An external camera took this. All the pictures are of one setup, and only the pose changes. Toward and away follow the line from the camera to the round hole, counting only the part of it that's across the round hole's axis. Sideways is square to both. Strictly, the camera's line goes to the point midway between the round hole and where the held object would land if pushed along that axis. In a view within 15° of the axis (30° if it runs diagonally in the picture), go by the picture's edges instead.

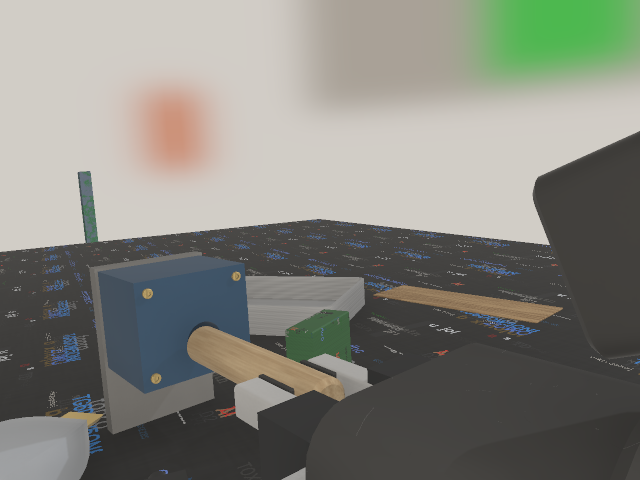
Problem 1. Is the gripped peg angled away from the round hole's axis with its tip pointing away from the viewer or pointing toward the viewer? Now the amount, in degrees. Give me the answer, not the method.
0 deg
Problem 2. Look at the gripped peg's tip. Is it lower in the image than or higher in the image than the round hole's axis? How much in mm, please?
Lower, 1.9 mm
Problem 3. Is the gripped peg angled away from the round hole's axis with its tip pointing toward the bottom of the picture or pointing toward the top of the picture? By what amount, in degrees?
Up, 1 deg
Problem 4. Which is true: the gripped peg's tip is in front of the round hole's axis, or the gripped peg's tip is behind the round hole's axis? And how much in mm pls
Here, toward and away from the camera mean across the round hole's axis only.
In front, 2.5 mm
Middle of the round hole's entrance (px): (204, 339)
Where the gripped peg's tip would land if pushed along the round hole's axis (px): (198, 341)
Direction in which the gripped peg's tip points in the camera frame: [-0.65, -0.07, 0.76]

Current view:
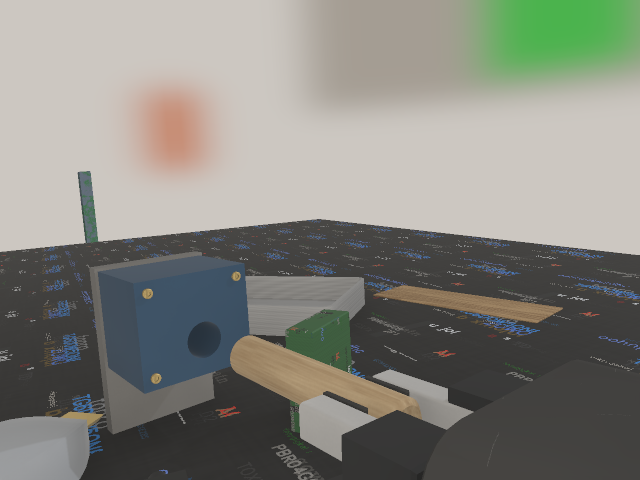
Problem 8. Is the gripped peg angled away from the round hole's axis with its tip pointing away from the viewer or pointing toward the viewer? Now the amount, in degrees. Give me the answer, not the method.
Toward, 1 deg
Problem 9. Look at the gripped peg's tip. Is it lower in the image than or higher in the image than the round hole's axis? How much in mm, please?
Higher, 1.2 mm
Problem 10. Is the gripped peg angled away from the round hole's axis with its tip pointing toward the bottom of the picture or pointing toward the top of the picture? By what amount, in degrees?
Up, 1 deg
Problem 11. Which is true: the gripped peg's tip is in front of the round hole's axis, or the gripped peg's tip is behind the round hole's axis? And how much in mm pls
Behind, 1.9 mm
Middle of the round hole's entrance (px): (204, 339)
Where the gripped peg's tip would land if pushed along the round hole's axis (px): (208, 338)
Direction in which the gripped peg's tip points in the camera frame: [-0.66, -0.08, 0.75]

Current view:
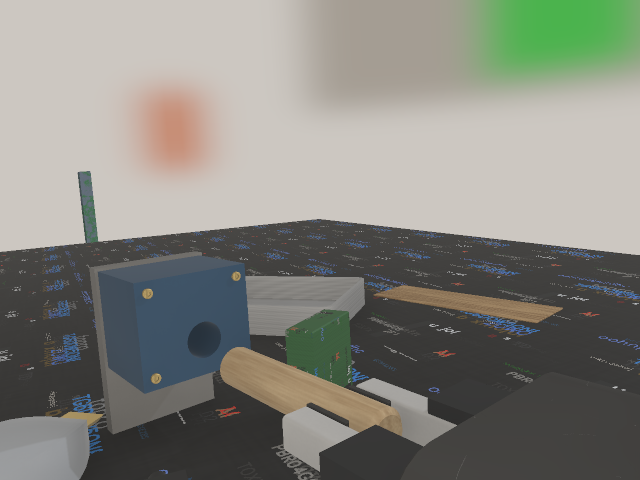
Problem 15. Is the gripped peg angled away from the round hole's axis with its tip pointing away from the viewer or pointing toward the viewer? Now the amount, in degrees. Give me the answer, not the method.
0 deg
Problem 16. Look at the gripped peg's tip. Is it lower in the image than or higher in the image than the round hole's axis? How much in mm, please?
Lower, 4.6 mm
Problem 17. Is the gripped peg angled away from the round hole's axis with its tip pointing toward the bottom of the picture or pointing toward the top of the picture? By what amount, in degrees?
0 deg
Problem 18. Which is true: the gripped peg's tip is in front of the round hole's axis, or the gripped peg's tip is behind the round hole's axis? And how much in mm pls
Behind, 3.8 mm
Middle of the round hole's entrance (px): (204, 339)
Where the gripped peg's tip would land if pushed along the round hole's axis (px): (206, 351)
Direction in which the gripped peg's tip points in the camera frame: [-0.65, -0.06, 0.76]

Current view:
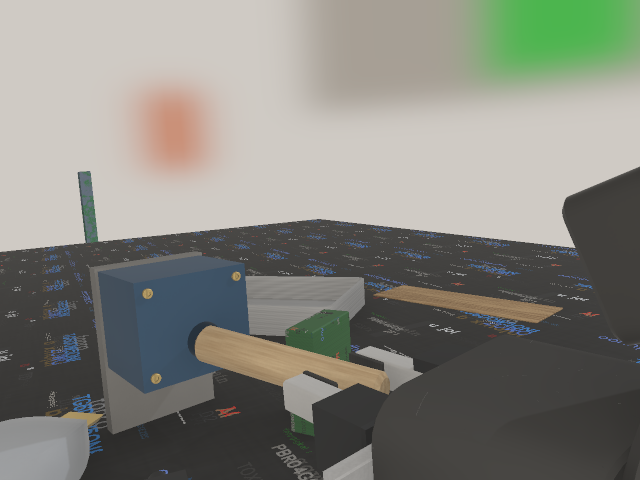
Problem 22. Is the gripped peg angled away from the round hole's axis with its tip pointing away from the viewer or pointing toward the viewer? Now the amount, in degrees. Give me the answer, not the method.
Toward, 21 deg
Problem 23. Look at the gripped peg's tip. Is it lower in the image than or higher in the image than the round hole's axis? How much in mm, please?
Lower, 1.3 mm
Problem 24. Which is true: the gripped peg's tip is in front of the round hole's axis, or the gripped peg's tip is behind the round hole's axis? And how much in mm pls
In front, 1.1 mm
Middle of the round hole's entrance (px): (204, 339)
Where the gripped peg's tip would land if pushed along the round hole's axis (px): (201, 341)
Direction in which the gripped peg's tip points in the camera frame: [-0.88, -0.13, 0.47]

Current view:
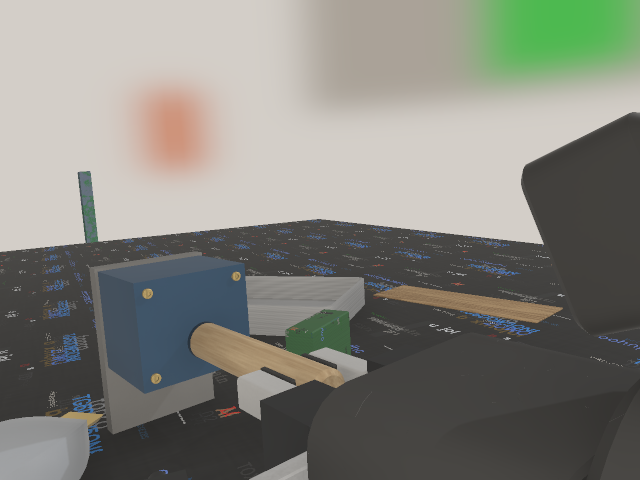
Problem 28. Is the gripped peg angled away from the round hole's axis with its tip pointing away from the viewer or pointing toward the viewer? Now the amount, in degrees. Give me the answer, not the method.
0 deg
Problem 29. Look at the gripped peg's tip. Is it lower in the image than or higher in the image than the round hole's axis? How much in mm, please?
0.0 mm
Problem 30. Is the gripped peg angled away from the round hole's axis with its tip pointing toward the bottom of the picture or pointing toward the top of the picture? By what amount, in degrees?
0 deg
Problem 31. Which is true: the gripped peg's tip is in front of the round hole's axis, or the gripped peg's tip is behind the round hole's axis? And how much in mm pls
0.0 mm
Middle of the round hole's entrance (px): (204, 339)
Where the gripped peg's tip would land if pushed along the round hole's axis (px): (204, 339)
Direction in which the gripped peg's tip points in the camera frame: [-0.65, -0.06, 0.76]

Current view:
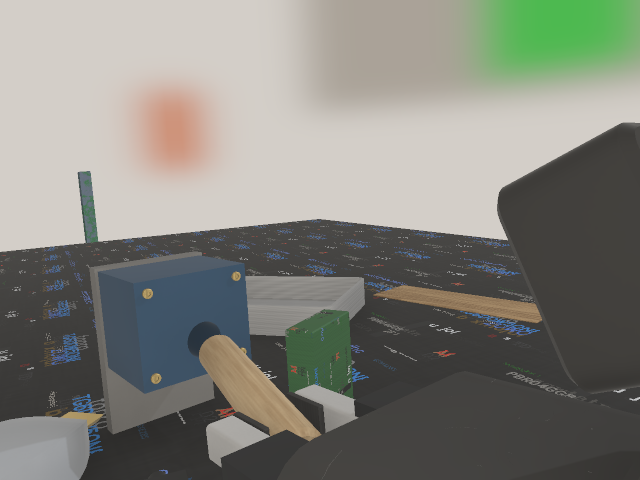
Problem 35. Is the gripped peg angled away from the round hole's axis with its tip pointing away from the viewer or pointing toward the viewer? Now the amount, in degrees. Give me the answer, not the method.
Away, 7 deg
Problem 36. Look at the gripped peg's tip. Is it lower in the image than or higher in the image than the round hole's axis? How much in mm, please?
Lower, 2.5 mm
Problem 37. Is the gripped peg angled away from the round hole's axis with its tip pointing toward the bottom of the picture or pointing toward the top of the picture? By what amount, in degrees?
Up, 11 deg
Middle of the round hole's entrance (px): (204, 339)
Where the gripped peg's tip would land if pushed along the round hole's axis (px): (203, 345)
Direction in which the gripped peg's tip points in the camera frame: [-0.47, -0.17, 0.87]

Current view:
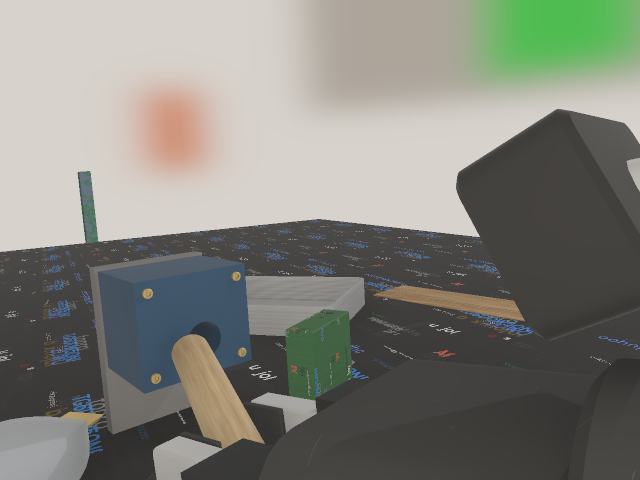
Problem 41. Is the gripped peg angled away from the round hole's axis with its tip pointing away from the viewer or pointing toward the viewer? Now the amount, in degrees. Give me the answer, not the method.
Away, 7 deg
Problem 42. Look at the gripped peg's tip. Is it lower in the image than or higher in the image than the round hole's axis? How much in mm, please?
Lower, 6.8 mm
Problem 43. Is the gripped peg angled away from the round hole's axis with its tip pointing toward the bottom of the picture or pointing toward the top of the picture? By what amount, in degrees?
Up, 16 deg
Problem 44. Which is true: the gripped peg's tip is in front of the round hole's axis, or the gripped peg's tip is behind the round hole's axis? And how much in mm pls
In front, 6.9 mm
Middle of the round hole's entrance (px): (204, 339)
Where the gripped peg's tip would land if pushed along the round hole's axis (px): (186, 348)
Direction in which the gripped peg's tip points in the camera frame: [-0.43, -0.25, 0.87]

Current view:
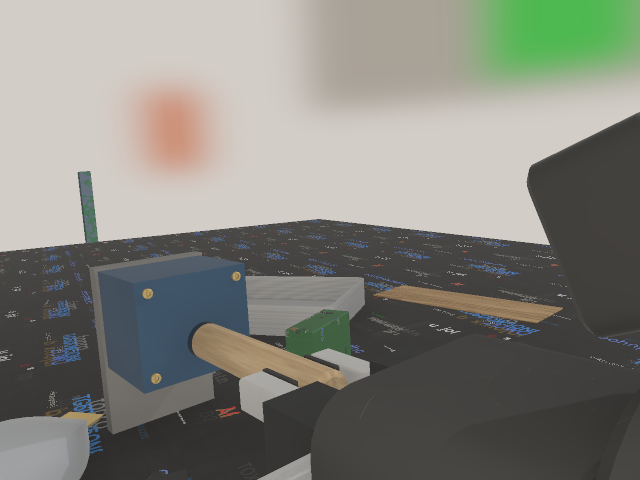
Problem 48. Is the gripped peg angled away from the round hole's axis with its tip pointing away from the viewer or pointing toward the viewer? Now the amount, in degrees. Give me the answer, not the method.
0 deg
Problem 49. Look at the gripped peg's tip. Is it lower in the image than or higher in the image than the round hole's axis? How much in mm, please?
Higher, 0.1 mm
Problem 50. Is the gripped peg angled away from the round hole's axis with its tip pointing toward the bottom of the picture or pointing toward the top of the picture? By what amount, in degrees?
0 deg
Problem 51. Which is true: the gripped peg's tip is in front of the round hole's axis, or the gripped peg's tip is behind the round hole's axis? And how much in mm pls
Behind, 0.1 mm
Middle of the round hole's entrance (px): (204, 339)
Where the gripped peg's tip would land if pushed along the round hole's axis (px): (204, 339)
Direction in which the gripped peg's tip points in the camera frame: [-0.65, -0.06, 0.76]
